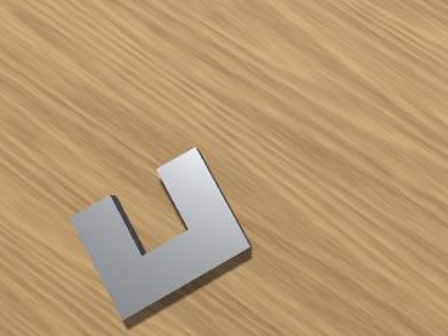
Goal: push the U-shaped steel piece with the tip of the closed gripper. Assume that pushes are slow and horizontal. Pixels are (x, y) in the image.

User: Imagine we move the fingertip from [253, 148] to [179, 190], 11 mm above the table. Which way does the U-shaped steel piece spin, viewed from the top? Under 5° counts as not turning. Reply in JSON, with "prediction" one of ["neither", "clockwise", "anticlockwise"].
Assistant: {"prediction": "anticlockwise"}
